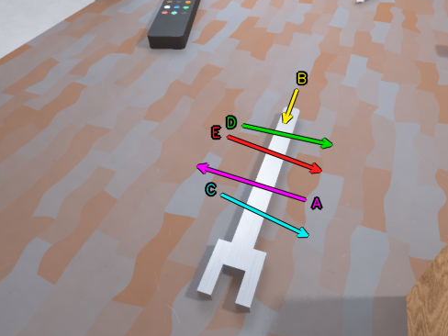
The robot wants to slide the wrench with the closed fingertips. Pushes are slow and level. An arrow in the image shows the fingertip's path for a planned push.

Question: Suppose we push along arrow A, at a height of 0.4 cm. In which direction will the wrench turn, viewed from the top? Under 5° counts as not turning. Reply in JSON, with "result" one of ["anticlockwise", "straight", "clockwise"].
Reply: {"result": "anticlockwise"}
